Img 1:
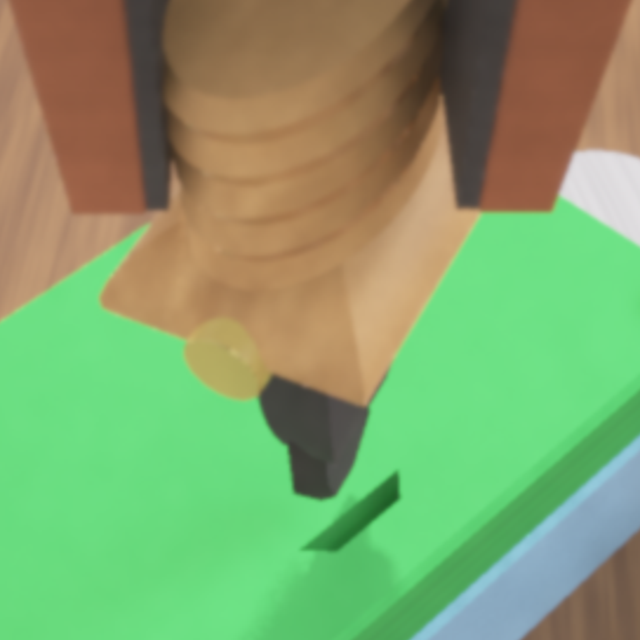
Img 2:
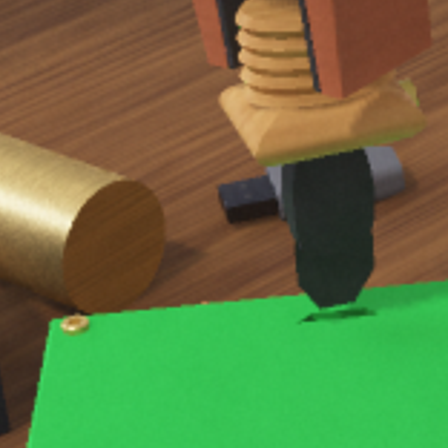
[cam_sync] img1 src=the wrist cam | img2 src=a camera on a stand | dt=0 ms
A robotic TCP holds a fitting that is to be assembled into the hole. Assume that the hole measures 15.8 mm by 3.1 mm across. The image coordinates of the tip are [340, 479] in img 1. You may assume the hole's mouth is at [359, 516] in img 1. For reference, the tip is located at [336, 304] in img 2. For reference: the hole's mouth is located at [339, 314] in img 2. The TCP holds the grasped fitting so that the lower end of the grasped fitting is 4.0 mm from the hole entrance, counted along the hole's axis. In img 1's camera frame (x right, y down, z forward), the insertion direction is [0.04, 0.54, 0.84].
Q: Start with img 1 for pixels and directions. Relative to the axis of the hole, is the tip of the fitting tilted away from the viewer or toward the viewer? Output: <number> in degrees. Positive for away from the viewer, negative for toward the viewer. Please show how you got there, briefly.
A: Tip at [340, 479]
50 mm back along its center line: [314, 123]
If it were straight, that would be at [349, 110]
The difference has a component of 12.9 px toward the viewer
At about 8.72 px/mm, that's 12.9 / 8.72 = 1.5 mm
Its top leans asin(1.5 / 50) = 2° that way, so its tip points away from the viewer
Answer: 2
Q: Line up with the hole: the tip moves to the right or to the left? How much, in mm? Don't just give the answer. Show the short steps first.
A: Tip at [340, 479], hole at [359, 516]
Gap along the axis ≈ 4.0 mm
Pushed straight in, it lands at [339, 500]
Its miss has a component of 20.3 px to the left
Scale that way ≈ 8.97 px/mm
Offset = 20.3 / 8.97 = 2.3 mm
Answer: 2.3 mm right
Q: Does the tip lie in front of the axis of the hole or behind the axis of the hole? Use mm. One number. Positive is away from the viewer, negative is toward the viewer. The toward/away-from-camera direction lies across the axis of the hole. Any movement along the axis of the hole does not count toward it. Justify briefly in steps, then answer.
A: Img 1: tip at [340, 479], hole at [359, 516]
Img 2: tip at [336, 304], hole at [339, 314]
Let g be the gap along the axis, d the offset away from img 1's camera, and s the offset to the right in img 1
s ≈ -2.3 mm
In img 1 it looks 3.9 mm out along the axis: 0.55 g + 0.84 d + 0.01 s = 3.9
In img 2 it looks 1.9 mm out along the axis: 0.87 g - 0.31 d + 0.39 s = 1.9
Solving: g = 4.0 mm, d = 2.1 mm
Answer: 2.1
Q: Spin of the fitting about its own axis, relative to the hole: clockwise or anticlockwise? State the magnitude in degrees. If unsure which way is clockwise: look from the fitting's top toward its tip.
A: 19° anticlockwise
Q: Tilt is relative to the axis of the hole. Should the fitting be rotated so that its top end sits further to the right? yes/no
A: yes
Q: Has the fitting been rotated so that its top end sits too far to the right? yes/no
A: no
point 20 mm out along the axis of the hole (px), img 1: [364, 405]
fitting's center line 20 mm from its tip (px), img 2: [329, 210]
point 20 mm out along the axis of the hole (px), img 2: [326, 220]
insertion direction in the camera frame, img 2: [0.13, 0.91, 0.40]
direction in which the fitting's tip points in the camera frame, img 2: [0.07, 0.90, 0.42]
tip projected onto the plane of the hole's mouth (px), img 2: [338, 323]
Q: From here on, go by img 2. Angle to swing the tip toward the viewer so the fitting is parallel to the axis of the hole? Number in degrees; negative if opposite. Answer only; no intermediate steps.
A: 1
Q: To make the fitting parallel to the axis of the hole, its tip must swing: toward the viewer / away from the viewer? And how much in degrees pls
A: 1° toward
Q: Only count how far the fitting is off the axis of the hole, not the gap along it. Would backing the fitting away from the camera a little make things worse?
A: No
